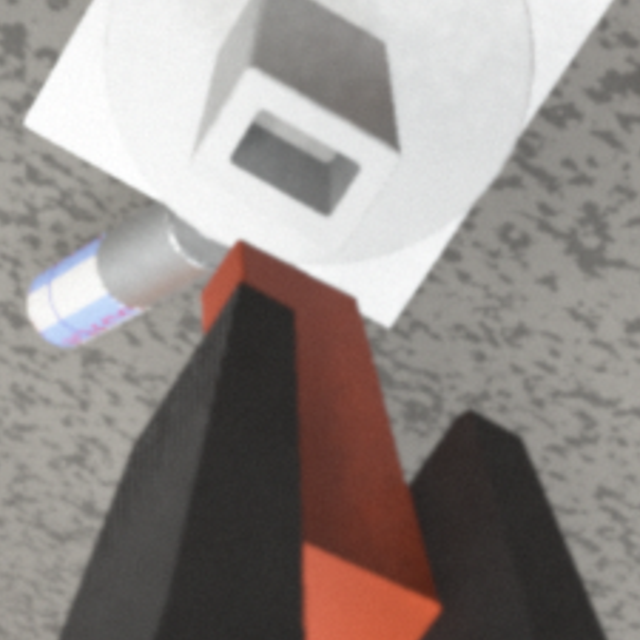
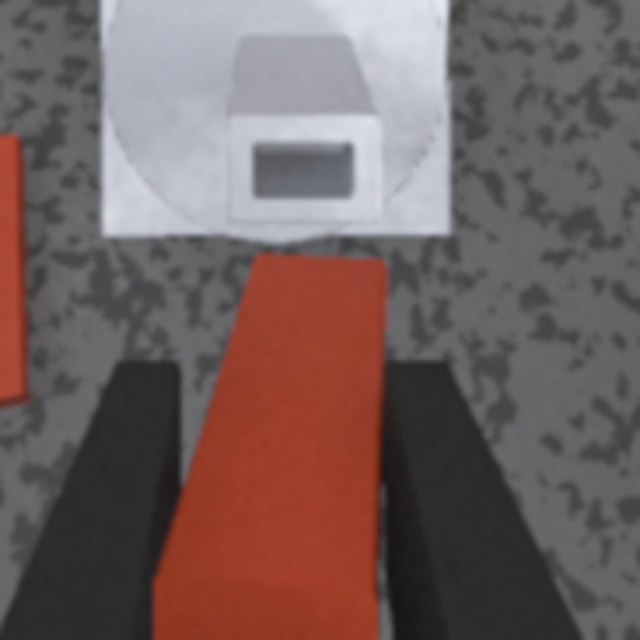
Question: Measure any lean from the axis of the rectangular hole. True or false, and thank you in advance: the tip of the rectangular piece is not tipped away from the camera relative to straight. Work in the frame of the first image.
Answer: True

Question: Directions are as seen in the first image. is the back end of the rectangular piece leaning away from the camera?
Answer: yes

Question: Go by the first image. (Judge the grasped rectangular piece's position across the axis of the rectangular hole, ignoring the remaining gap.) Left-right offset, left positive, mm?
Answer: 0.7 mm

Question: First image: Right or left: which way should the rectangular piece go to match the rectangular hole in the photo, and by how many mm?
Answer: Right, 0.7 mm

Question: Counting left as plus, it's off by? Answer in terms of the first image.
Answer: 0.7 mm

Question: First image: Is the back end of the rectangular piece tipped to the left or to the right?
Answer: right

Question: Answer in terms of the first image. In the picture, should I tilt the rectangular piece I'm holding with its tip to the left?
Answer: No

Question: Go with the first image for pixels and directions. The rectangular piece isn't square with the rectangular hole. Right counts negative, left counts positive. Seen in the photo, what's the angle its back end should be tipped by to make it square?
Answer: 6.1°
